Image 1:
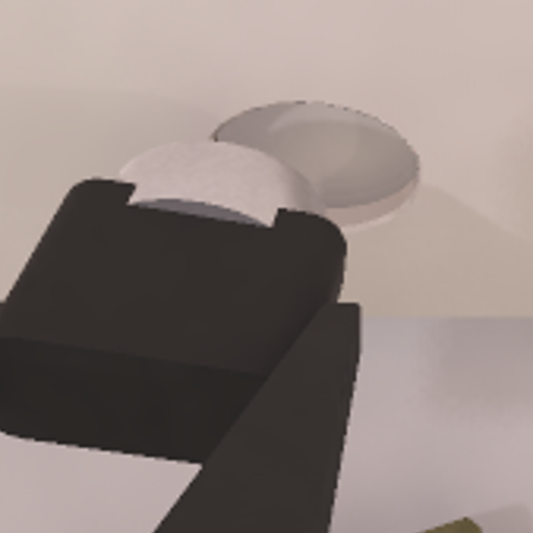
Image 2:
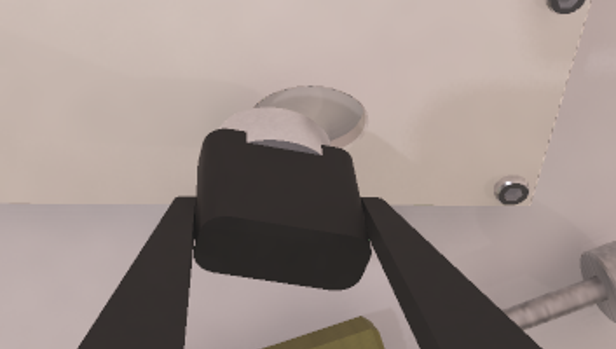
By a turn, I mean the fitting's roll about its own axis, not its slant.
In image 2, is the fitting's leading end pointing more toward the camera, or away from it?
away

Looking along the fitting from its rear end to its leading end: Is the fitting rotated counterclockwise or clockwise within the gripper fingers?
clockwise

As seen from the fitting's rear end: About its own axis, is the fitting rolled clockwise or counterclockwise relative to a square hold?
clockwise

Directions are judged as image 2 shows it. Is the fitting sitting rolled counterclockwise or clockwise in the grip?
clockwise
